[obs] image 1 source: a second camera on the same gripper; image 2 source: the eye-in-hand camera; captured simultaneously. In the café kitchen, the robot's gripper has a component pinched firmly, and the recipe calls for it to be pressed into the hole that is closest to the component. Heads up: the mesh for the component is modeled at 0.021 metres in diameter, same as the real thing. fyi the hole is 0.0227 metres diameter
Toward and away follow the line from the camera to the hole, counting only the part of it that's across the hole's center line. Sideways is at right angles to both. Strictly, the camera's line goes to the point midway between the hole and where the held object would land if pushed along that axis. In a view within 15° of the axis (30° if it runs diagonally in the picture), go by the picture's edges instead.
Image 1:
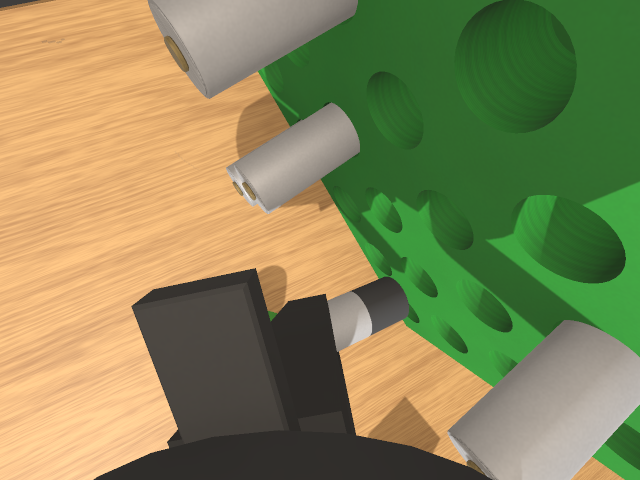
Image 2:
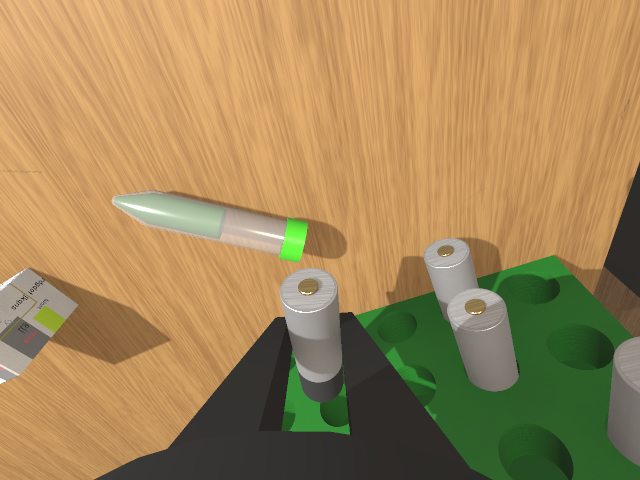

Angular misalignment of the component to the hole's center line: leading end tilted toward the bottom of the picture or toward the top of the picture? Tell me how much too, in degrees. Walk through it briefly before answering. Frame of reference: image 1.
Leading end at (394, 297)
30 mm back along its center line: (338, 322)
If it were straight, that would be at (343, 338)
The difference has a component of 14.7 px toward the top of the picture
At about 2.36 px/mm, that's 14.7 / 2.36 = 6.2 mm
Its tail end leans asin(6.2 / 30) = 12° that way, so its leading end points toward the bottom of the picture
So: Down, 12 degrees
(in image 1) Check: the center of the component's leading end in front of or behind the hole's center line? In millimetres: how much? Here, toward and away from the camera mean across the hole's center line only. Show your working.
Image 1: leading end at (394, 297), hole at (418, 277)
Image 2: leading end at (322, 381), hole at (340, 403)
Let g be the gap along the axis, d the offset away from image 1's camera, and s the offset downward in image 1
s ≈ 0.1 mm
In image 1 it looks 14.5 mm out along the axis: 0.94 g + 0.34 d = 14.5
In image 2 it looks 13.1 mm out along the axis: 0.58 g + 0.82 d - 0.05 s = 13.1
Solving: g = 13.0 mm, d = 6.8 mm
So: Behind, 6.8 mm
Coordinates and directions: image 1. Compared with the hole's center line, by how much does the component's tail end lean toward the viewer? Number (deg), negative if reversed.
17
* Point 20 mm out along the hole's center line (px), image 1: (384, 304)
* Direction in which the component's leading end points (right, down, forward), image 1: [0.87, -0.29, 0.39]
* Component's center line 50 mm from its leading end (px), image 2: (313, 321)
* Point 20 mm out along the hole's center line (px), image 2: (324, 381)
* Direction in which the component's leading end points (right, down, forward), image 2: [0.08, 0.75, 0.65]
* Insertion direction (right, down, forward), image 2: [0.41, 0.75, 0.52]
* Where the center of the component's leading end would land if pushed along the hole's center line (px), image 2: (332, 394)
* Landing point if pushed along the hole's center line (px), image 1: (414, 280)
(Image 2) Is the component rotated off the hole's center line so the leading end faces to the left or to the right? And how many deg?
Left, 13 degrees
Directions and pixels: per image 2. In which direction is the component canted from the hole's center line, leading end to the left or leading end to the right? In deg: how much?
Left, 13 degrees
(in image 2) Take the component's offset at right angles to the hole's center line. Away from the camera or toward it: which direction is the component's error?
Away from the camera.
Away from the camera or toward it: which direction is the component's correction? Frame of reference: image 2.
Toward the camera.
